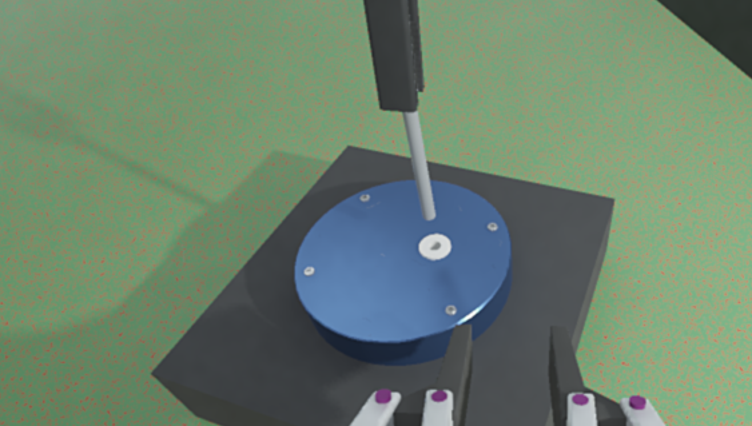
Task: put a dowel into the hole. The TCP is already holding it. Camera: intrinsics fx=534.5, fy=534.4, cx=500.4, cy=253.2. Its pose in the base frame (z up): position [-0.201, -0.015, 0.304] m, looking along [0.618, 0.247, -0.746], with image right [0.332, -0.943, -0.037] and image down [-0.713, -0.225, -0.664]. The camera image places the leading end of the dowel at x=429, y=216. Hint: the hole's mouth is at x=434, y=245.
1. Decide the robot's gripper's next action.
It's lined up and straight, so guide it straight in.
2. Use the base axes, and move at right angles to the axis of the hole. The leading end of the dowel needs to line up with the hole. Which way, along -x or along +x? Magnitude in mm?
+x, 0.1 mm
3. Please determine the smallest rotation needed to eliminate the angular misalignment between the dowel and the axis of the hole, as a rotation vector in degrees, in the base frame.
[0, 0, 0]
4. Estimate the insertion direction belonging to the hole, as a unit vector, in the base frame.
[0.00, 0.00, -1.00]
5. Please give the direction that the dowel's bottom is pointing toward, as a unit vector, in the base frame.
[0.00, 0.00, -1.00]
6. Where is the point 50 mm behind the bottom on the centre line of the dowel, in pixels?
x=412, y=127
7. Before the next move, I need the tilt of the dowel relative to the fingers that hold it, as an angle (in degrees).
4.1°
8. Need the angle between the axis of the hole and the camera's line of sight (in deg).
43.4°
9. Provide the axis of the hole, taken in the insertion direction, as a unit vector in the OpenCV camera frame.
[0.04, 0.66, 0.75]
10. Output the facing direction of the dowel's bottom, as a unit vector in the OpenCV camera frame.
[0.03, 0.66, 0.75]
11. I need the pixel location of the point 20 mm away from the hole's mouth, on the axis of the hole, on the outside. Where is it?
x=429, y=217
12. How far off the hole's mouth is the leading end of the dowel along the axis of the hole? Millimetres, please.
20.6 mm
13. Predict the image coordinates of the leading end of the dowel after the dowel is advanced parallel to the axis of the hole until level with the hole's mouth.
x=434, y=246
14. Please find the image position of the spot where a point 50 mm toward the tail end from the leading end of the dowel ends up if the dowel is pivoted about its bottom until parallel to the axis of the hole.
x=412, y=127
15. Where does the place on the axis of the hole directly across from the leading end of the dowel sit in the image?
x=429, y=216
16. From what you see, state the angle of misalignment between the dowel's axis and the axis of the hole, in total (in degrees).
0.3°
